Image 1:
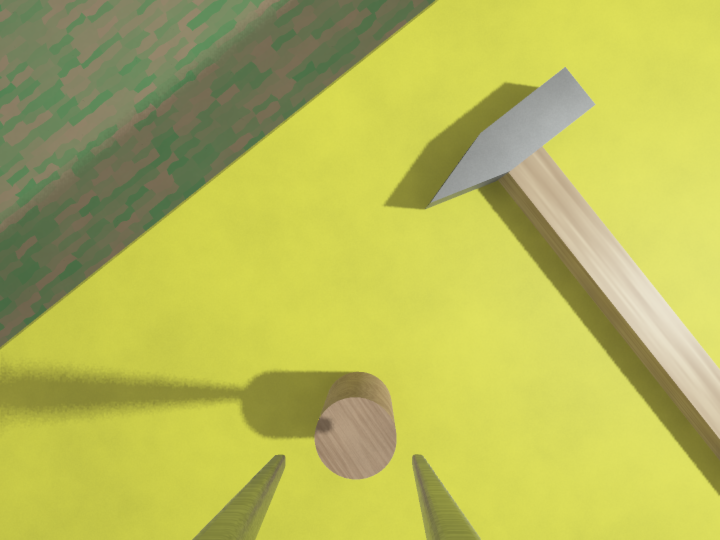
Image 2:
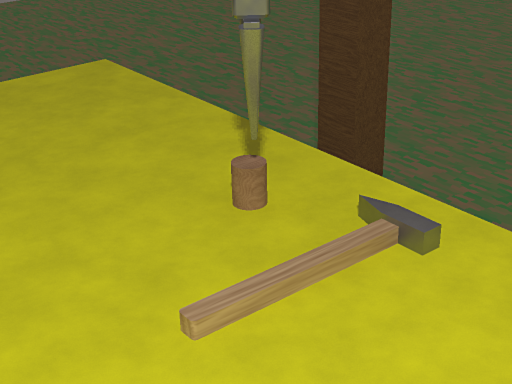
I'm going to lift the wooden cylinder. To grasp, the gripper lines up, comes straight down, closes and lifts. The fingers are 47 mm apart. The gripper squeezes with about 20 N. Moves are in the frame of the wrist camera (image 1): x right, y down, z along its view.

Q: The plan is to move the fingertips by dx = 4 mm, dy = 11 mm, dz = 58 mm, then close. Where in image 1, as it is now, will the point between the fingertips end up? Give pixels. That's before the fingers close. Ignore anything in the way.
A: (358, 431)

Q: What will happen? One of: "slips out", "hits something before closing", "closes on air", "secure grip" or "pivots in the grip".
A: secure grip

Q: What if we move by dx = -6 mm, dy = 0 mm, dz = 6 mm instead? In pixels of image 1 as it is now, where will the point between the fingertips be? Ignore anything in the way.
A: (332, 453)

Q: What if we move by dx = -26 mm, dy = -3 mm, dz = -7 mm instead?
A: (275, 461)
